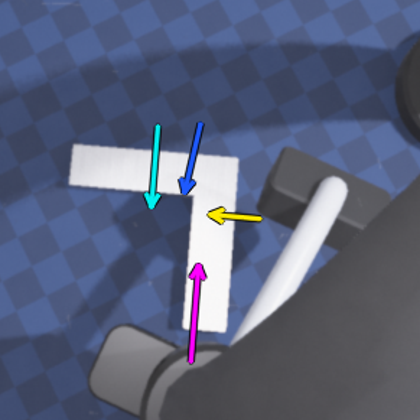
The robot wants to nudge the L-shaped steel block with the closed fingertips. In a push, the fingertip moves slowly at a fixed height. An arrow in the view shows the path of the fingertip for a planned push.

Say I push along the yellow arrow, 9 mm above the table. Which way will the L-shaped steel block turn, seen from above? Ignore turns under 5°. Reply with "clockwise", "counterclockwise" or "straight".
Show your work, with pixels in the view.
The push goes from [259, 218] to [210, 214].
In the view, it goes mostly left.
The center of mass is at [178, 212].
The push's line passes through the center of mass.
Pushing left, through the center of mass, slides it with almost no turn.
Answer: straight
